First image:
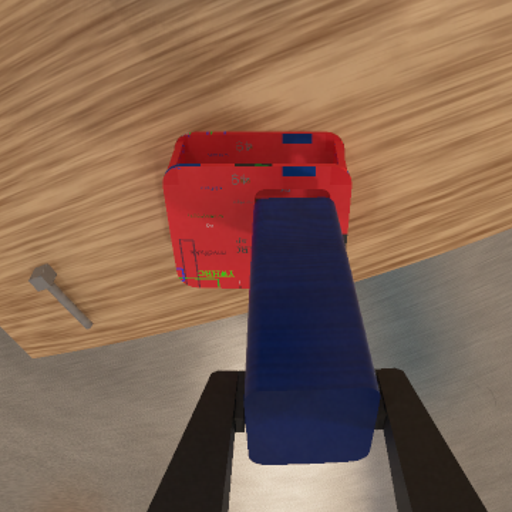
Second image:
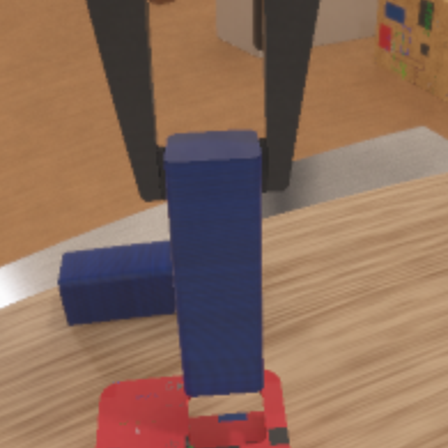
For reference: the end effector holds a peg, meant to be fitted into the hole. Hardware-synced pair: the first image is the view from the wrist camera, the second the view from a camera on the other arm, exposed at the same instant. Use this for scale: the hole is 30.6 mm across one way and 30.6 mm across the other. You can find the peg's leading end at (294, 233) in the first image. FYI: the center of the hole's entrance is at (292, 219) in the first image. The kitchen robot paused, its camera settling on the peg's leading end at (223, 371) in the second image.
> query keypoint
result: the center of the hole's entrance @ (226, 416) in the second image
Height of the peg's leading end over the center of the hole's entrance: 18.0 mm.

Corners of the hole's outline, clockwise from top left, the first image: (254, 189), (331, 188), (327, 246), (256, 247)
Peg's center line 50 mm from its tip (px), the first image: (301, 320)
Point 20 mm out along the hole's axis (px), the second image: (222, 381)
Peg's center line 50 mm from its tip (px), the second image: (216, 255)
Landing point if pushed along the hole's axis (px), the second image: (226, 403)
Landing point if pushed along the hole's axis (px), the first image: (293, 204)

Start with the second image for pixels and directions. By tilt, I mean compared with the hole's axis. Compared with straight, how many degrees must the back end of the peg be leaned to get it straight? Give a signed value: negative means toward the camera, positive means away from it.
-8°

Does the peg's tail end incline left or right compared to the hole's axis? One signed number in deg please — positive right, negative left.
1

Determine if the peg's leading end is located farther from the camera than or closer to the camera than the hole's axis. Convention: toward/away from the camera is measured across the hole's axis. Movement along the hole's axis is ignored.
Farther

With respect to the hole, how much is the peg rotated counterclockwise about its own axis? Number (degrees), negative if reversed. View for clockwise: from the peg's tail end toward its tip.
0
